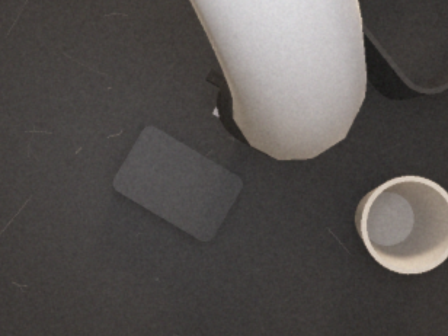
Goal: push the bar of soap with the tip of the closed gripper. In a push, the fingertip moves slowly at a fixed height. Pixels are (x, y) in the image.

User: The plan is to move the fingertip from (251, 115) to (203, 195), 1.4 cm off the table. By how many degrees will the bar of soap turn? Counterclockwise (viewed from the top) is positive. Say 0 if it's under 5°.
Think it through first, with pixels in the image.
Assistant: In the image, it goes mostly down.
The center of mass is at (177, 183).
The push's line passes right of the center of mass.
Pushing down, right of the center of mass, turns it clockwise.
Answer: -27
